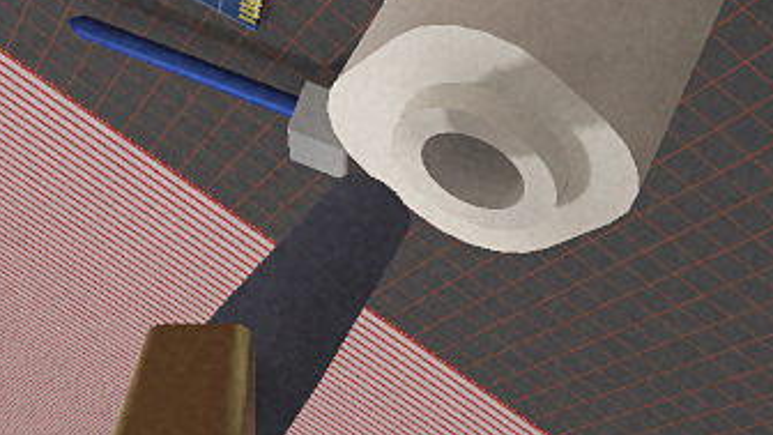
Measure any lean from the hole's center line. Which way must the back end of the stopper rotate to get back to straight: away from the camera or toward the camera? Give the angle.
Away from the camera, 10°

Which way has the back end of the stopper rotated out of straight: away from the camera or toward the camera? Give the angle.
Toward the camera, 10°

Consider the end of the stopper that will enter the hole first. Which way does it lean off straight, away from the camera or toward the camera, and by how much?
Away from the camera, 10°

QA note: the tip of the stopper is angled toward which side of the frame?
Right

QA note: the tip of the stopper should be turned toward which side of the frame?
Left

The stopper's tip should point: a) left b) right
a

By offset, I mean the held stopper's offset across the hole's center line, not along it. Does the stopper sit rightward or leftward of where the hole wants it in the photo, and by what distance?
Leftward, 7.2 mm

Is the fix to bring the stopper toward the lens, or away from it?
Away from the lens, 2.1 mm.

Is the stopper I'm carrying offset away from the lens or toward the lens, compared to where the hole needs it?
It's offset toward the lens.

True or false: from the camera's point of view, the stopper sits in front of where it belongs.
True
